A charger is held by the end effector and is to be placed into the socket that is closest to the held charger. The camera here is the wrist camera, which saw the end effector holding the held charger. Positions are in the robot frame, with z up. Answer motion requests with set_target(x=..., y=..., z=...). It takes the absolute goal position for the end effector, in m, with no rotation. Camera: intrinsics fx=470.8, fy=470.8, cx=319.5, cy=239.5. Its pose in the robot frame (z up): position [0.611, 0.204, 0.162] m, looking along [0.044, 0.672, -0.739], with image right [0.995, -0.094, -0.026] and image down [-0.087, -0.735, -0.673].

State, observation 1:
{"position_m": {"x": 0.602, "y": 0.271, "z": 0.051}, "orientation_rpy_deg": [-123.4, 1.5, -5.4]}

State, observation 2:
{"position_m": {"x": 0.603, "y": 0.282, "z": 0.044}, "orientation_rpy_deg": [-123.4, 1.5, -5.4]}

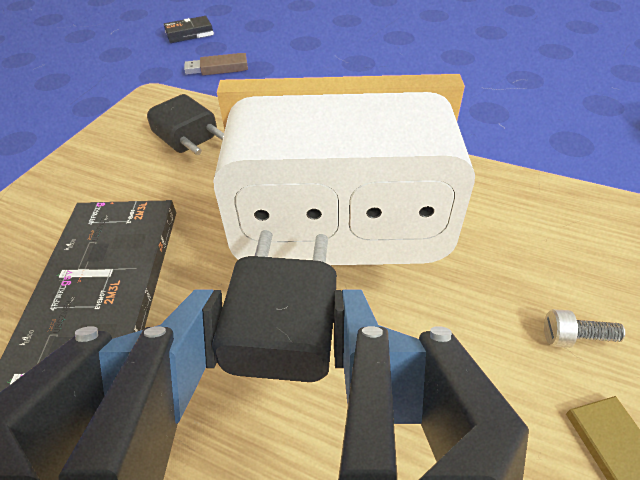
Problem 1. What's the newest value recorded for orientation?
[-123.4, 1.5, -5.4]
